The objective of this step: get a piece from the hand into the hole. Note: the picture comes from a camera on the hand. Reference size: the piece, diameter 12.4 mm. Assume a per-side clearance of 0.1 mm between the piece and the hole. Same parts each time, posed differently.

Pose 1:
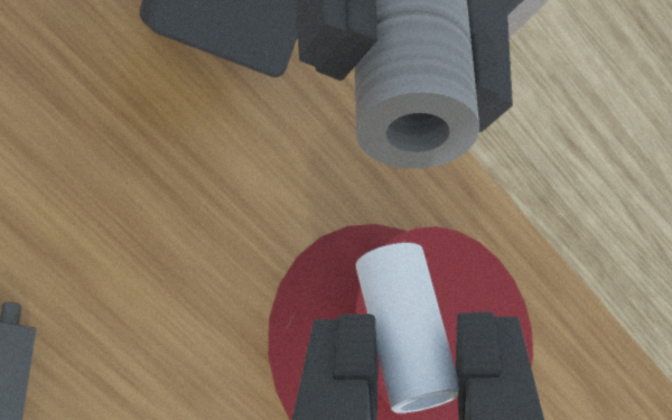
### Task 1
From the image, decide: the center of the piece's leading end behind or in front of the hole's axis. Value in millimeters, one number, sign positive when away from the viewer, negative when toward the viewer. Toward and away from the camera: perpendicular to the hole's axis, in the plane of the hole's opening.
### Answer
-3

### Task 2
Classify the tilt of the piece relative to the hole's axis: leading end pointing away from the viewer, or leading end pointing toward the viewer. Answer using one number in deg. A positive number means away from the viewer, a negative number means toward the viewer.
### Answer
-7.5
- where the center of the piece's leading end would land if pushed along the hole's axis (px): [383, 126]
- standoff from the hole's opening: 29 mm

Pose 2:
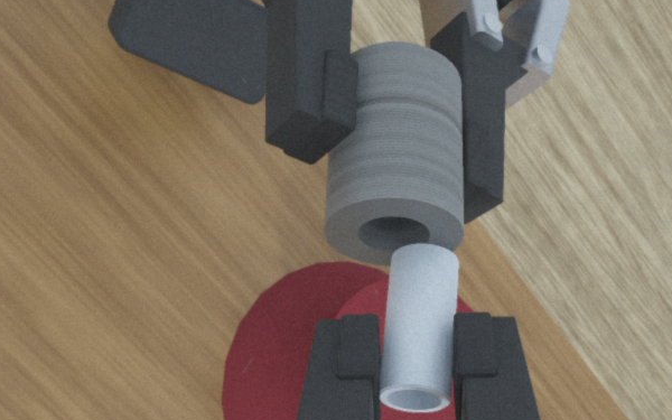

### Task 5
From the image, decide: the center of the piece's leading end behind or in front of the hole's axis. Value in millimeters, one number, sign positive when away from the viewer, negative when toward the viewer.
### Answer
+9

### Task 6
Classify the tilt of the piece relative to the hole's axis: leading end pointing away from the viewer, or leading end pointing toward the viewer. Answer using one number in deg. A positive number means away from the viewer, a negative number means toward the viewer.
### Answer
+3.5
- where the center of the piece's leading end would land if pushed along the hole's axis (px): [425, 258]
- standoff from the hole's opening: 1 mm
